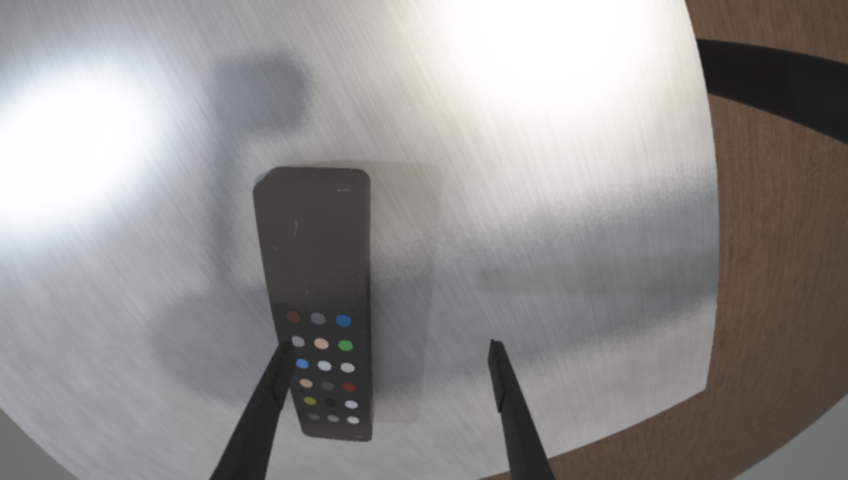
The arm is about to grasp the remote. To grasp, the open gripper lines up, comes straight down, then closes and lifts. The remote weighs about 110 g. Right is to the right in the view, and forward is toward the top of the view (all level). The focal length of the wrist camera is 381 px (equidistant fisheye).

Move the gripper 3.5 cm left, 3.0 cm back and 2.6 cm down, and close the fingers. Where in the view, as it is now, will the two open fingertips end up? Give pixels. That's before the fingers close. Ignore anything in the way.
(255, 352) and (402, 358)

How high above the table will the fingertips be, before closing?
2.1 cm

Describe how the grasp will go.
The fingers miss it, and close on air.

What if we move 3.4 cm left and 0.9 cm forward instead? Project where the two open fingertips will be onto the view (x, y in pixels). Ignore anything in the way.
(214, 328) and (399, 335)

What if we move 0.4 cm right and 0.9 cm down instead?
(310, 333) and (495, 332)

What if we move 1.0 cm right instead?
(319, 350) and (514, 348)

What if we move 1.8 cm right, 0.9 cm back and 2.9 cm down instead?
(350, 320) and (514, 318)

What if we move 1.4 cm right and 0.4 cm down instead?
(331, 343) and (522, 340)

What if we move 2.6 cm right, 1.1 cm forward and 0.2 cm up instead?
(356, 333) and (561, 328)

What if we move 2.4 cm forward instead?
(281, 300) and (495, 300)
